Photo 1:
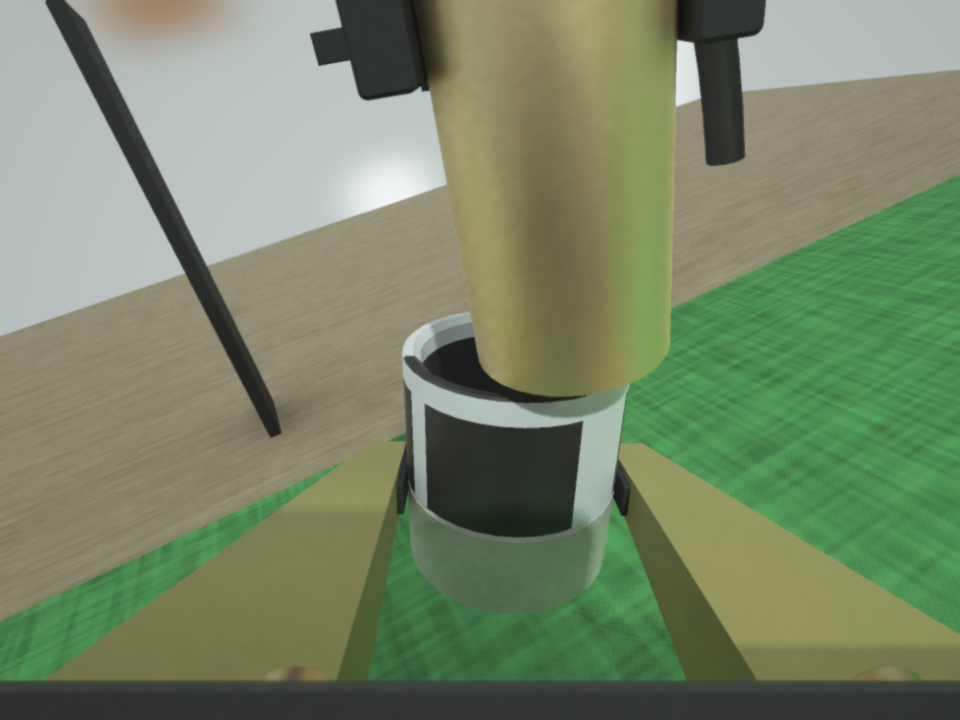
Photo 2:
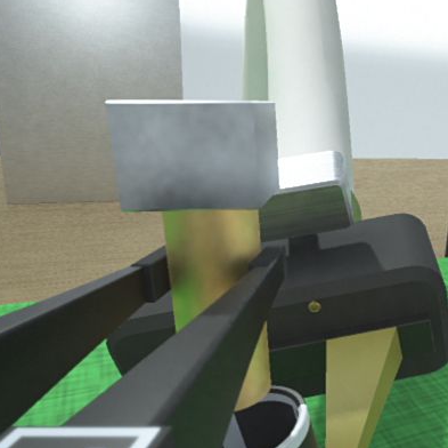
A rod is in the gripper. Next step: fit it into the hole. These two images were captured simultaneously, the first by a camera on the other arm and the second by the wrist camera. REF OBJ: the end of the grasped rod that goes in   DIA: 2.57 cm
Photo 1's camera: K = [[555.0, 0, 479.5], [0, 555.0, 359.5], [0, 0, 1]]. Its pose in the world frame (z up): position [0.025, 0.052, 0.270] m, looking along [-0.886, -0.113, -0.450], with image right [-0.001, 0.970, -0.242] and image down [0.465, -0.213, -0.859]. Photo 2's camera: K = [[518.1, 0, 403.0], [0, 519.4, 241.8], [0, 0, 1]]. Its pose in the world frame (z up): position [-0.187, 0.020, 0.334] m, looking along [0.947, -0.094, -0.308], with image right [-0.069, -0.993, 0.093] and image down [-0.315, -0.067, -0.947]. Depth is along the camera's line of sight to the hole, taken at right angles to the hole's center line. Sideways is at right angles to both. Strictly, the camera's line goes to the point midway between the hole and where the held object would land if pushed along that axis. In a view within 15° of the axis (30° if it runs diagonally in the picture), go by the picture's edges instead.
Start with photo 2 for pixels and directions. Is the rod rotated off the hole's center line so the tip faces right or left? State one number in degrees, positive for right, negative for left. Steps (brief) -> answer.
Tip at [228, 390]
50 mm back along its center line: [213, 235]
If it were straight, that would be at [176, 244]
The difference has a component of 38.3 px right
At about 3.77 px/mm, that's 38.3 / 3.77 = 10.2 mm
Its tail end leans asin(10.2 / 50) = 12° that way, so its tip points left
=> -12

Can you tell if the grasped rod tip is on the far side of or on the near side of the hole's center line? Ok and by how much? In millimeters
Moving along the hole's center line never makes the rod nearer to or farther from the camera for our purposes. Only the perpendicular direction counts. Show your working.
Photo 2: tip at [228, 390], hole at [247, 424]
Photo 1: tip at [570, 341], hole at [516, 346]
Let g be the gap along the axis, d the offset away from photo 2's camera, and s the offset to the right in photo 2
s ≈ -1.7 mm
In photo 2 it looks 11.8 mm out along the axis: 0.81 g + 0.58 d = 11.8
In photo 1 it looks 1.0 mm out along the axis: 0.92 g - 0.35 d - 0.18 s = 1.0
Solving: g = 5.5 mm, d = 12.6 mm
=> far side, 12.6 mm

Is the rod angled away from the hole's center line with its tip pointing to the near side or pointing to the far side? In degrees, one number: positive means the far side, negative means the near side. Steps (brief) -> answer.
If it were straight, the rod would be seen about 58° from end-on
It's seen about 61° from end-on
Its tail end leans 61 - 58 = 3° to the far side, so its tip points to the near side
=> -3
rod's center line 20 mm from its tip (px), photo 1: [558, 195]
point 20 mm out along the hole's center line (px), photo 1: [522, 218]
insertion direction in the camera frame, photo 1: [-0.02, 0.91, 0.42]
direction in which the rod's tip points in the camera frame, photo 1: [0.15, 0.84, 0.51]
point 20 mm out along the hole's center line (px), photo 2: [227, 368]
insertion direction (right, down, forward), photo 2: [0.16, 0.91, 0.37]
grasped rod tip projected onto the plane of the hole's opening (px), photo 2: [233, 404]
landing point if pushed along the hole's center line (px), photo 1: [567, 377]

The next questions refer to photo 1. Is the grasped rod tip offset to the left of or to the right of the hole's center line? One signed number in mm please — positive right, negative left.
7.9

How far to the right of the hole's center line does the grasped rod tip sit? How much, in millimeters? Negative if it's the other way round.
7.9
